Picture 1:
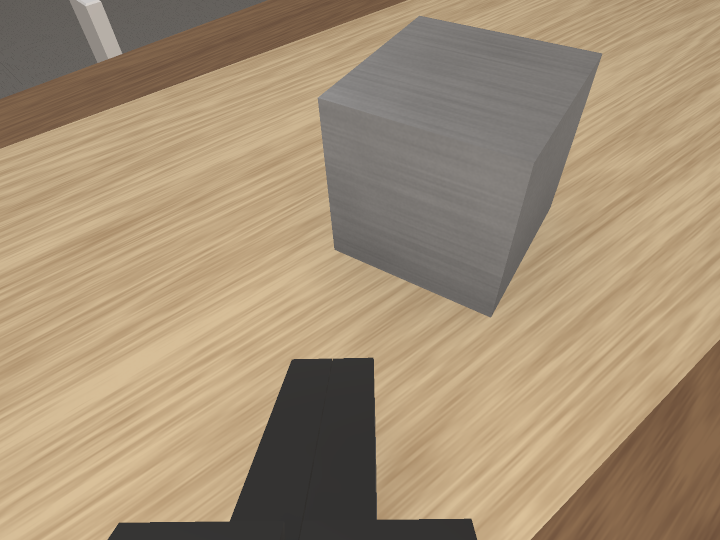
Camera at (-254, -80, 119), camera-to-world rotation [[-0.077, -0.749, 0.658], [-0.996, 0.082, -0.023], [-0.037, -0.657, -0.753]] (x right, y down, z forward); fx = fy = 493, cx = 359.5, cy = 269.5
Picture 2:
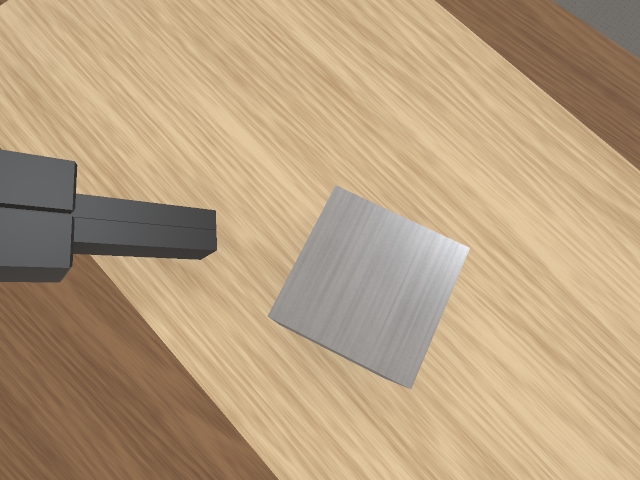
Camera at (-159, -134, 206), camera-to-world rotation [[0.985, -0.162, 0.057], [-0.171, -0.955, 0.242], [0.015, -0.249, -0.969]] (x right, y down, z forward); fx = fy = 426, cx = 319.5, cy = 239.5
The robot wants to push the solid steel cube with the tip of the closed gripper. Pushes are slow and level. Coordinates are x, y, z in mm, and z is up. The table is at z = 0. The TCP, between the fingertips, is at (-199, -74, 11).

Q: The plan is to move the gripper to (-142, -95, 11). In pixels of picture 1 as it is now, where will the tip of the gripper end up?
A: (392, 224)

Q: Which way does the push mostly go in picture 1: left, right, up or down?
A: up

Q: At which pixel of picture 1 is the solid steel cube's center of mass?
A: (454, 162)

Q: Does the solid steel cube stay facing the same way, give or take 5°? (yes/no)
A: no

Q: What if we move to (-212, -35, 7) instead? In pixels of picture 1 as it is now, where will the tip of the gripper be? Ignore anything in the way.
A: (164, 472)

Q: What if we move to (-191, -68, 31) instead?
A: (299, 322)

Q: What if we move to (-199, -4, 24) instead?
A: (4, 396)

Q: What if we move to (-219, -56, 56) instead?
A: (191, 391)

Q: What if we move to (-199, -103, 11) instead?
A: (454, 385)

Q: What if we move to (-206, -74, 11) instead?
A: (335, 425)

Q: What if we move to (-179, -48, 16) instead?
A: (226, 324)
